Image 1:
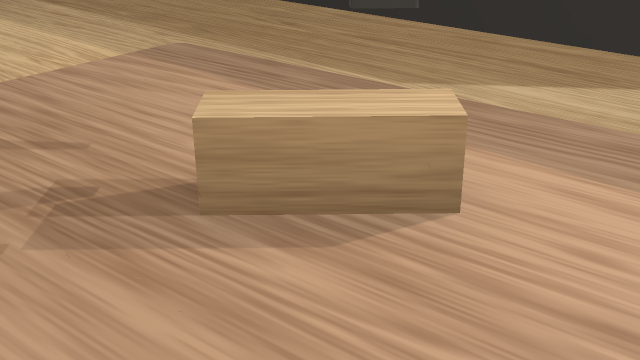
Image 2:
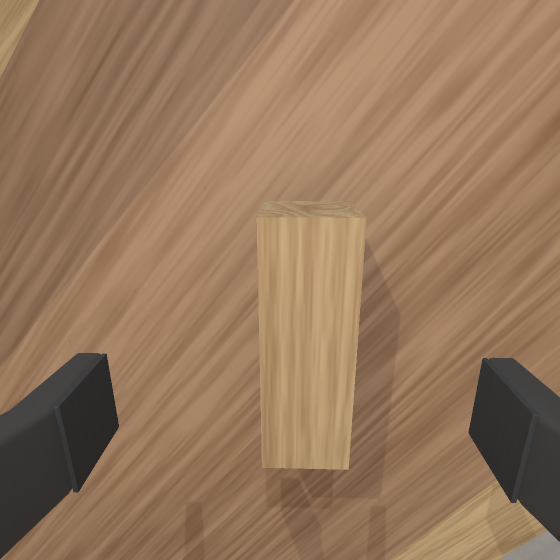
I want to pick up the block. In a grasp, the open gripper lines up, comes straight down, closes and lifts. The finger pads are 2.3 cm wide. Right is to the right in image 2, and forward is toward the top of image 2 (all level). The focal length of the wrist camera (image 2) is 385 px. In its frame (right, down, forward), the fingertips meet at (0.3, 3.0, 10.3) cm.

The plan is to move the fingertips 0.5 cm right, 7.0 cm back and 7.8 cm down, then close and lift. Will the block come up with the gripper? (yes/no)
yes

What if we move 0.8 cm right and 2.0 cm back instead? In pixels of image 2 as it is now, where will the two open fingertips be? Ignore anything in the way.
(149, 451) and (490, 457)

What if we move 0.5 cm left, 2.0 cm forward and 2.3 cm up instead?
(22, 371) and (517, 378)

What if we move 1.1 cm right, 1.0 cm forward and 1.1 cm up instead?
(132, 383) and (551, 389)
